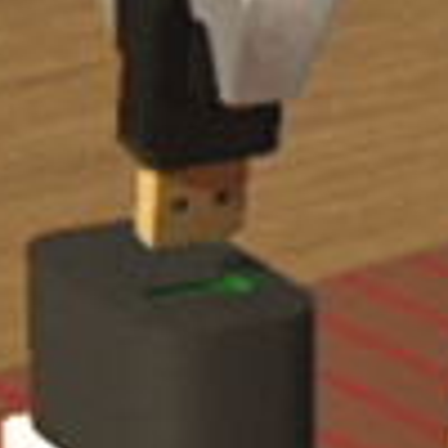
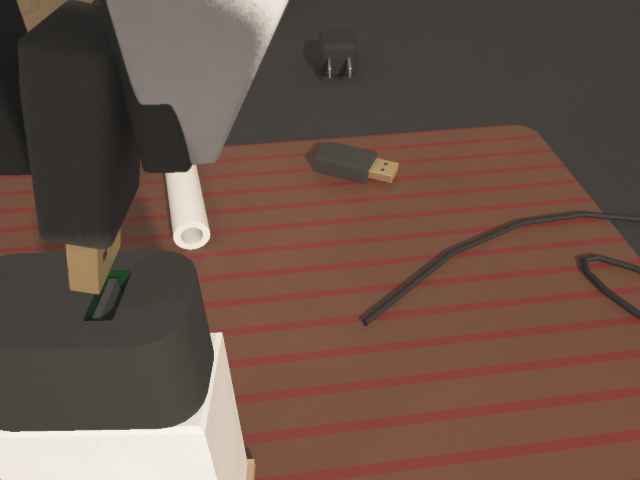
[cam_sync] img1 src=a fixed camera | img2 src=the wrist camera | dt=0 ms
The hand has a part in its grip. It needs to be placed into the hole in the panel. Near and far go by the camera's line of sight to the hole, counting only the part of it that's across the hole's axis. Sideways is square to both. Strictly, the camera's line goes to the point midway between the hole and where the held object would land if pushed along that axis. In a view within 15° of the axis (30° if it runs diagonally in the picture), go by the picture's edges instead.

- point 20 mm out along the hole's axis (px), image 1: x=193, y=126

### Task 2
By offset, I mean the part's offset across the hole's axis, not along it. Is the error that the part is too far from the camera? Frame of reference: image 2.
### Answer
No

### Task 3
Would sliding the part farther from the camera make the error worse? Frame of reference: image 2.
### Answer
No
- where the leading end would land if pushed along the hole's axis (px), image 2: x=107, y=296
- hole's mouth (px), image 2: x=108, y=294

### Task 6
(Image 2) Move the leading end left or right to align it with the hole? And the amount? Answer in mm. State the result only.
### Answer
0.3 mm right
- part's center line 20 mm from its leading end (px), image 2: x=91, y=165
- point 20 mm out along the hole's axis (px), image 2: x=73, y=198

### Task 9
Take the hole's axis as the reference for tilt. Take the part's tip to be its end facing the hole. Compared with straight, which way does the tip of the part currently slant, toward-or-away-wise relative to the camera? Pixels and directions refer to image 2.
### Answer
Away from the camera

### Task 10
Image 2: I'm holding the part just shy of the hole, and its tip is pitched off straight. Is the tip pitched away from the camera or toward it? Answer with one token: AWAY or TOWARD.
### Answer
AWAY
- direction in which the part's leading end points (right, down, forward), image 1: [-0.15, 0.83, 0.53]
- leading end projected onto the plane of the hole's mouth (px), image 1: x=190, y=289
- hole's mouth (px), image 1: x=195, y=288
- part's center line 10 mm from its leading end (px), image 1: x=195, y=160
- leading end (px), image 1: x=189, y=233
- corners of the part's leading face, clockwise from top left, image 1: x=134, y=232, x=227, y=216, x=244, y=234, x=150, y=251

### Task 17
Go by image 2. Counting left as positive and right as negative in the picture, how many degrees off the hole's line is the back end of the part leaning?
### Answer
-12°

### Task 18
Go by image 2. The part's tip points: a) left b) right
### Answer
a
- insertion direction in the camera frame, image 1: [-0.04, 0.94, 0.34]
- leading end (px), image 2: x=96, y=267

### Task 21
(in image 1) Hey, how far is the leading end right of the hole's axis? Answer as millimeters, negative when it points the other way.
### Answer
-0.6

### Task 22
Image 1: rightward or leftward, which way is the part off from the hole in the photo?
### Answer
leftward
